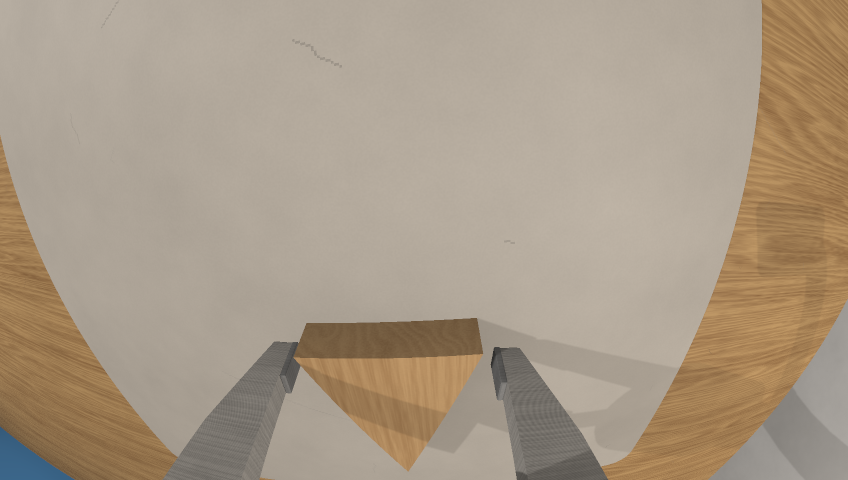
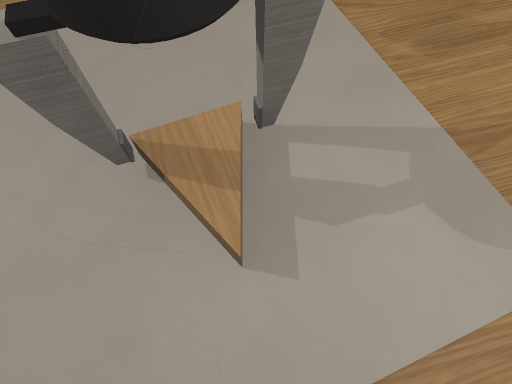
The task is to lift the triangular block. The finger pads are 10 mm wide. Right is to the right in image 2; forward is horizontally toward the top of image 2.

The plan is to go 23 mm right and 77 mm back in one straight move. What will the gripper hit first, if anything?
Nothing
